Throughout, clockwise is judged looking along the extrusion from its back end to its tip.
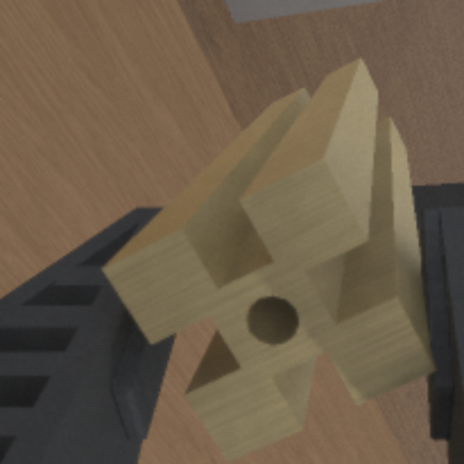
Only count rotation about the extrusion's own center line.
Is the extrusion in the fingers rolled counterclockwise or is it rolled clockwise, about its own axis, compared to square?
Counterclockwise
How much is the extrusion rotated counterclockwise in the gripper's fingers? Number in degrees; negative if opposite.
26.4
